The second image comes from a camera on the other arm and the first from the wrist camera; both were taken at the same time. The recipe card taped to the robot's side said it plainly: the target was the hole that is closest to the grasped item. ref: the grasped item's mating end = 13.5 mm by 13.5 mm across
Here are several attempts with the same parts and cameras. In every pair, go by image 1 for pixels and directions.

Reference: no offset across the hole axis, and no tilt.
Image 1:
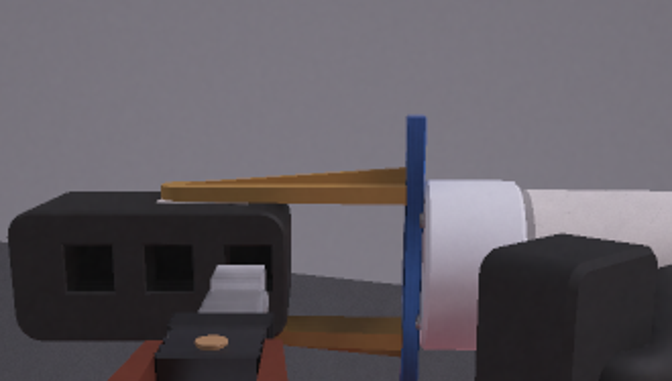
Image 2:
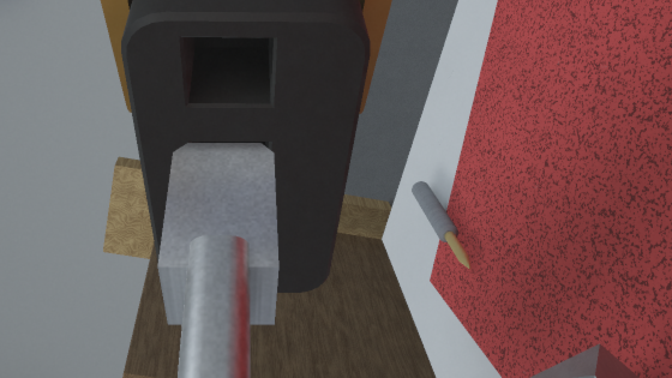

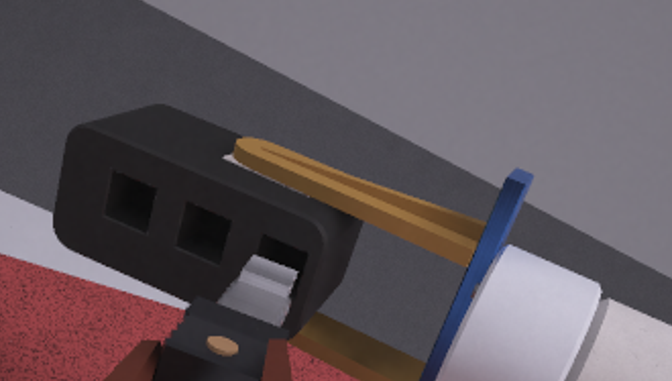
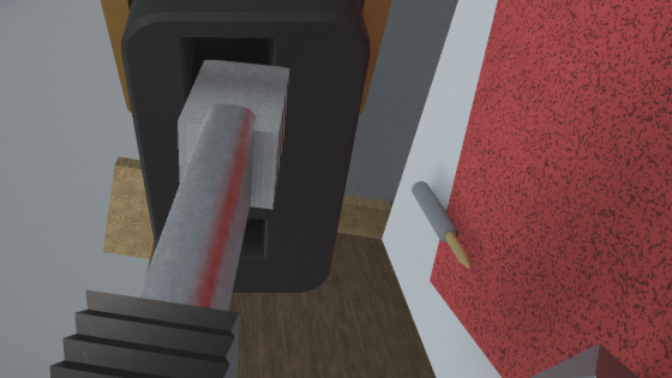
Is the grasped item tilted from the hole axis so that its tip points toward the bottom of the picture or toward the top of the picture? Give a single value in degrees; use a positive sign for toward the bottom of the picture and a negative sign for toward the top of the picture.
5

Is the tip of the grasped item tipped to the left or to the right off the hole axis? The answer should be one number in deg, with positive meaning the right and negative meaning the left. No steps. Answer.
-12

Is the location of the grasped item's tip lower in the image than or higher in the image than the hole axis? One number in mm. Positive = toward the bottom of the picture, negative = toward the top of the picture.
3.2

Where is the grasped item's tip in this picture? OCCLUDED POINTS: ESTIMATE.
(270, 281)

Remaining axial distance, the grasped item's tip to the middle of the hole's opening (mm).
4.1 mm

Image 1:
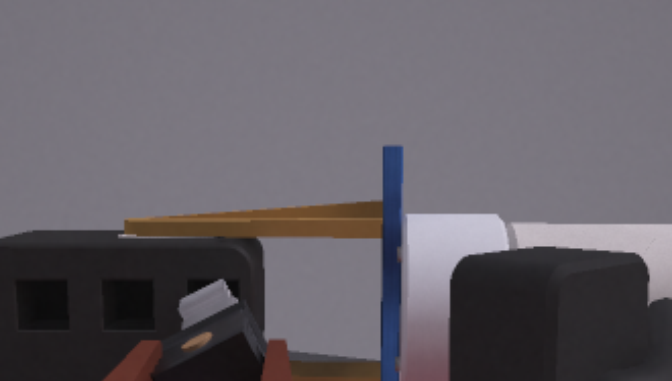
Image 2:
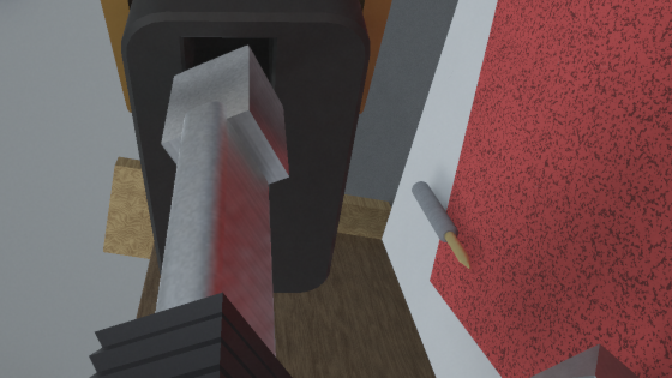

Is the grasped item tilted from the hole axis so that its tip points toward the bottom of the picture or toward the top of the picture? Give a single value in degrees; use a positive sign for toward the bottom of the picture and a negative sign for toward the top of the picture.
0

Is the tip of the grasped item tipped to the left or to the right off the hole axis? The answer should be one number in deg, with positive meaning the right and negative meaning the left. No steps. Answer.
-7

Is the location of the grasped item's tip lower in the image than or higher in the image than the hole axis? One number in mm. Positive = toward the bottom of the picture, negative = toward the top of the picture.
0.2

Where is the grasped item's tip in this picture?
(212, 307)

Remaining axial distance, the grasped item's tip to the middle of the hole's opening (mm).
1.6 mm
